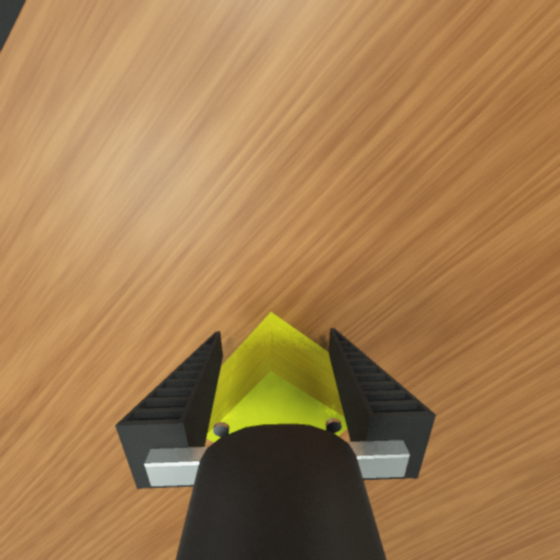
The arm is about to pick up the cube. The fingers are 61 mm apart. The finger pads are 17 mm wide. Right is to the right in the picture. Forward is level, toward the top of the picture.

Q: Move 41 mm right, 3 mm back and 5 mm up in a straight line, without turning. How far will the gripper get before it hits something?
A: About 16 mm
